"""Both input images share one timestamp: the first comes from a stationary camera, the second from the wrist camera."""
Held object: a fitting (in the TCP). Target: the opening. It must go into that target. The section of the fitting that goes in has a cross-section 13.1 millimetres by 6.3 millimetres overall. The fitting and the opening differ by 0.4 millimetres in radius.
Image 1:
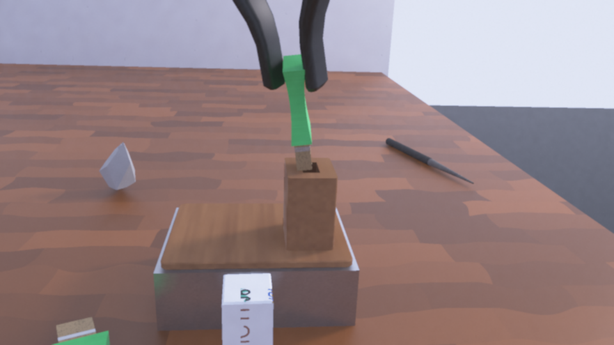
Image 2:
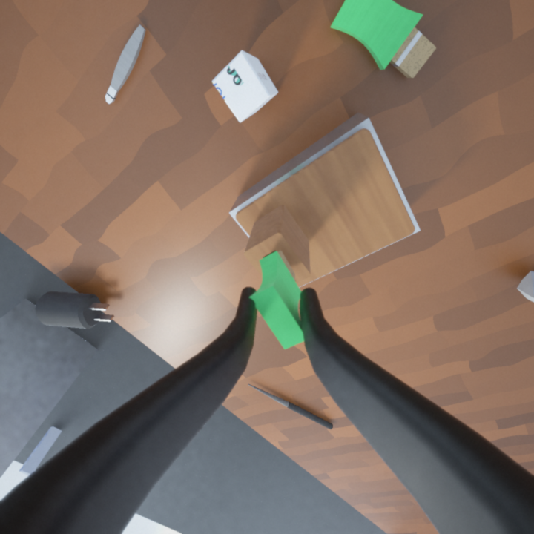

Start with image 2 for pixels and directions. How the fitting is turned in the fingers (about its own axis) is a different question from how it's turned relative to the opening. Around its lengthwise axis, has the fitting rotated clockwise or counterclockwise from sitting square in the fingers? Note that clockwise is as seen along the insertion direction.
counterclockwise
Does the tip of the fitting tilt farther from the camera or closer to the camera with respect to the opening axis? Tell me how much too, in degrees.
11° farther
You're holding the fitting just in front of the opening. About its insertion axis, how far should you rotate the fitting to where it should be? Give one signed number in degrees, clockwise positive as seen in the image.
-4°
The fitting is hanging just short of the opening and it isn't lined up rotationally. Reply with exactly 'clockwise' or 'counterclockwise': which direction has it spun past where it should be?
clockwise
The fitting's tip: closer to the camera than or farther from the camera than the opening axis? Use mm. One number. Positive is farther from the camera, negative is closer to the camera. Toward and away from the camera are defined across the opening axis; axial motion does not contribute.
-1
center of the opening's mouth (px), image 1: [309, 167]
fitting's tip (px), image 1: [304, 163]
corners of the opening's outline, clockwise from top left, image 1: [300, 162], [316, 162], [320, 172], [303, 172]
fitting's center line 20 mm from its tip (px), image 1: [299, 119]
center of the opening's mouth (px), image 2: [277, 264]
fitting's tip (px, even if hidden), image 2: [281, 264]
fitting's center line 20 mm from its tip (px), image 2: [280, 284]
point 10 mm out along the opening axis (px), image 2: [275, 277]
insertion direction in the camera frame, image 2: [0.10, -0.56, 0.82]
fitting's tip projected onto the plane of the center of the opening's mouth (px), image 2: [282, 262]
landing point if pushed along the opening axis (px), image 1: [304, 167]
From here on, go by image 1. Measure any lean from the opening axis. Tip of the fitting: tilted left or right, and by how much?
Right by 7°
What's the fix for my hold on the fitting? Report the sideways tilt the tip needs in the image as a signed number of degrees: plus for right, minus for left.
-7°
